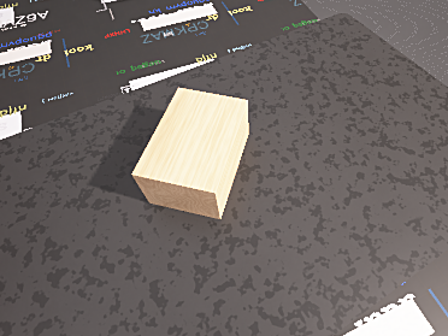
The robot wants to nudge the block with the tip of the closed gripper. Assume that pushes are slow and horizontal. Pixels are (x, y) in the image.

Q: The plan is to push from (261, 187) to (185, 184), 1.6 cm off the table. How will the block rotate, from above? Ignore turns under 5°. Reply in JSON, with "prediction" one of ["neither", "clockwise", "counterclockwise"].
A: {"prediction": "clockwise"}
